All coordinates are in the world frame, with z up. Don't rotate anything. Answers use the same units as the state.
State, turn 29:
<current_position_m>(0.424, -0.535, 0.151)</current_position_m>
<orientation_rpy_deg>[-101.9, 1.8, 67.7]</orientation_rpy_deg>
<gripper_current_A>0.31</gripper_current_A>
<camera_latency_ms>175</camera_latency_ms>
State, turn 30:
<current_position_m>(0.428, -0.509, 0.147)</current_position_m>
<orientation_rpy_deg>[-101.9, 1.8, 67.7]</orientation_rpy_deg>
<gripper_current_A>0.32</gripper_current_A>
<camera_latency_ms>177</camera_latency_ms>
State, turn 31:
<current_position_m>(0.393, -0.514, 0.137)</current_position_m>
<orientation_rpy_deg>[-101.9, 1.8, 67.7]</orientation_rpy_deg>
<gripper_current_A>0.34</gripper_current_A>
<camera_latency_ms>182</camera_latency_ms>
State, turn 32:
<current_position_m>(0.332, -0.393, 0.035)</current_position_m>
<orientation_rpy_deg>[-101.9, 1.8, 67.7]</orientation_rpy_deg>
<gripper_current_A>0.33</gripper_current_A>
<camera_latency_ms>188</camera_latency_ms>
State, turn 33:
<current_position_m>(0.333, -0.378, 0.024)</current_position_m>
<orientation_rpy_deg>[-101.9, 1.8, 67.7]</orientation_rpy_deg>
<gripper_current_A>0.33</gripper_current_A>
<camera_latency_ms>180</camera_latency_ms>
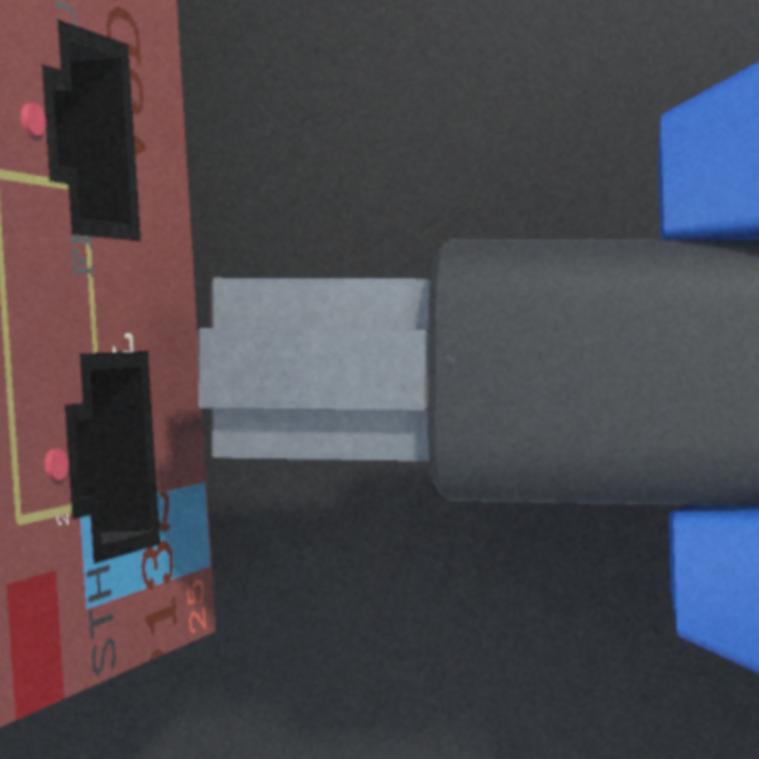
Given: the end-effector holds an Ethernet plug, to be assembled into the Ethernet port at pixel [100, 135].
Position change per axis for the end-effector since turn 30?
(-0.095, 0.131, -0.123)
